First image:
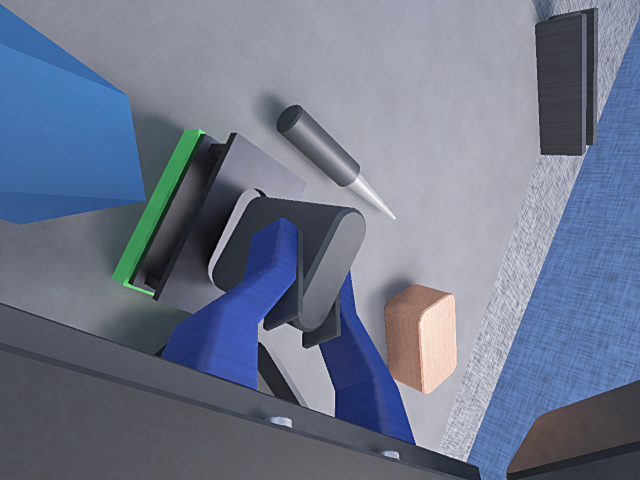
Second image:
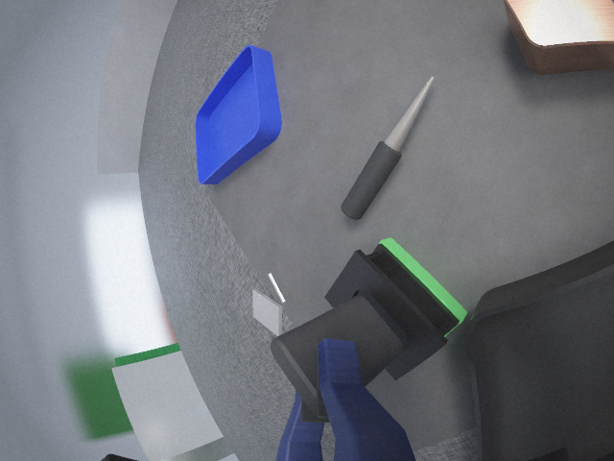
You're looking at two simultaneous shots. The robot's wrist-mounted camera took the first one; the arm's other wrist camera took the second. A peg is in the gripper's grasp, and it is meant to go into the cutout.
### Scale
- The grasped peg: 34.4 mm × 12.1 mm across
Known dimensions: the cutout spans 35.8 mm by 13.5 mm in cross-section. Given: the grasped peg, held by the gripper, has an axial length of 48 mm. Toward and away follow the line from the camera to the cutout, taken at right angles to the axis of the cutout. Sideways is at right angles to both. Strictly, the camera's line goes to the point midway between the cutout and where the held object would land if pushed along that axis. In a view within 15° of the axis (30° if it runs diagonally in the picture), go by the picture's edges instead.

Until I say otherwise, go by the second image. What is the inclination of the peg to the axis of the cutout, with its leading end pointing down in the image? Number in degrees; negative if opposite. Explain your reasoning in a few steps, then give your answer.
Leading end at [377, 324]
30 mm back along its center line: [331, 357]
If it were straight, that would be at [334, 354]
The difference has a component of 1.8 px down in the image
At about 2.58 px/mm, that's 1.8 / 2.58 = 0.7 mm
Its back end leans asin(0.7 / 30) = 1° that way, so its leading end points up in the image
Answer: -1
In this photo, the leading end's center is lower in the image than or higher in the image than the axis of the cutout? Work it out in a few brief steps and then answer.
Leading end at [377, 324], cutout at [378, 320]
Gap along the axis ≈ 3.1 mm
Pushed straight in, it lands at [380, 322]
Its miss has a component of 3.0 px down in the image
Scale that way ≈ 2.08 px/mm
Offset = 3.0 / 2.08 = 1.4 mm
Answer: lower
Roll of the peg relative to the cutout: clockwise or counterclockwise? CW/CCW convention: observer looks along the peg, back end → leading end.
clockwise
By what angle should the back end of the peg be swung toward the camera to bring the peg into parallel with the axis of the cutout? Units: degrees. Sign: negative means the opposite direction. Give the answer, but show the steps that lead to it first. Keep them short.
If it were straight, the peg would be seen about 40° from end-on
It's seen about 45° from end-on
Its back end leans 45 - 40 = 5° away from the camera, so its leading end points toward the camera
Answer: 5
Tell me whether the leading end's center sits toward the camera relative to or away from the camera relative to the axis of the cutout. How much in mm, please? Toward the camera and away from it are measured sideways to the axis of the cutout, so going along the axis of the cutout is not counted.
0.2 mm toward
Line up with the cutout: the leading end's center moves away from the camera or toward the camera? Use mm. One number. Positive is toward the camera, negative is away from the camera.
-0.2
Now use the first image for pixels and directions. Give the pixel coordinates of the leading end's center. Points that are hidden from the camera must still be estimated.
[243, 242]
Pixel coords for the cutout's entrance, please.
[240, 237]
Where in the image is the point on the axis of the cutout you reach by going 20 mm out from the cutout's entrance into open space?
[275, 247]
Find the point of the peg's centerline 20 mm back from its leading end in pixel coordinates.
[275, 252]
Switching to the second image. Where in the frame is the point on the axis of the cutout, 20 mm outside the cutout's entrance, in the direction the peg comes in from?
[352, 337]
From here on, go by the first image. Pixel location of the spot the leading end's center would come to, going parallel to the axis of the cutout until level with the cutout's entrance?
[238, 241]
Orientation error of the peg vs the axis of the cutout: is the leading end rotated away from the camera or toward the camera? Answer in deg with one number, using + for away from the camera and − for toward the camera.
5
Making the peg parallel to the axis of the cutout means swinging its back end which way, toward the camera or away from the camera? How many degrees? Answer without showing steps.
5 degrees away
